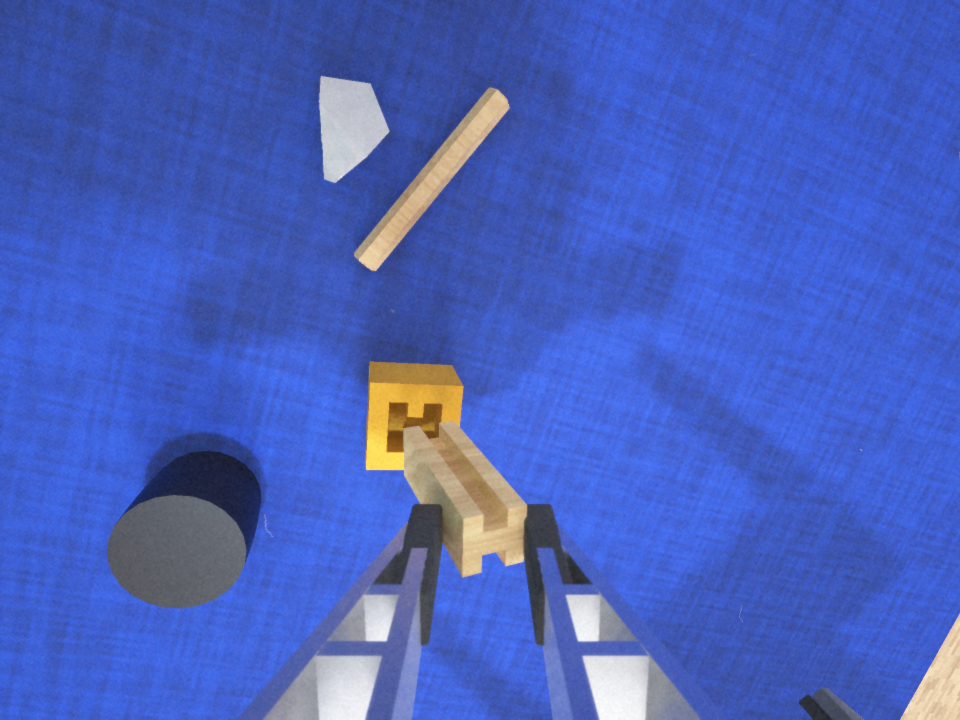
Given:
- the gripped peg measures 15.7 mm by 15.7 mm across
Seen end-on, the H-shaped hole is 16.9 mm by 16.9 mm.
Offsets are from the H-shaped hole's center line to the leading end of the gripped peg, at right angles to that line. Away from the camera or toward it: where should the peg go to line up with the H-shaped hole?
Toward it
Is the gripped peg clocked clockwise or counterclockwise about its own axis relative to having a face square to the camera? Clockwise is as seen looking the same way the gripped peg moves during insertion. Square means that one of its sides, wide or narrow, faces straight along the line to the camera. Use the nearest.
clockwise
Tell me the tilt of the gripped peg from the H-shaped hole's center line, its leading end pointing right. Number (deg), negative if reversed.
-11
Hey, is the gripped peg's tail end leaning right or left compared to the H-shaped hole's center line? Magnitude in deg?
11° right
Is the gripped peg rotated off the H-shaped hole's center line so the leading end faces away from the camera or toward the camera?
toward
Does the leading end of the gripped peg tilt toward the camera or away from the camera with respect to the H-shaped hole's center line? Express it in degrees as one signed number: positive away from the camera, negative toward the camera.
-7
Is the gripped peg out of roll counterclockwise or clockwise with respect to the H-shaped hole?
counterclockwise
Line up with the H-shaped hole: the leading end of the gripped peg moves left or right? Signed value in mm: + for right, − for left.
-2.9
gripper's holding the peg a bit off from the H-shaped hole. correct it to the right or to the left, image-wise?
to the left
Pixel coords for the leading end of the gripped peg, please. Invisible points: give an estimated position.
(429, 448)
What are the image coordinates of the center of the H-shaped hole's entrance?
(414, 428)
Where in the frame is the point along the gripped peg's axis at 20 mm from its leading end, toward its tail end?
(452, 480)
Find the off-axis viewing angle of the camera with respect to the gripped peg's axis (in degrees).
33
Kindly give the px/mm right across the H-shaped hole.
3.2
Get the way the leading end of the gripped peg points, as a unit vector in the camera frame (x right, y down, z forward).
[-0.39, -0.32, 0.86]
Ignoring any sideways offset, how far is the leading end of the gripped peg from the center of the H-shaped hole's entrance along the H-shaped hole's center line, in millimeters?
12.9 mm
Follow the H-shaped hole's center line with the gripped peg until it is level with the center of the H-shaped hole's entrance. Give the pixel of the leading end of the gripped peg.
(424, 432)
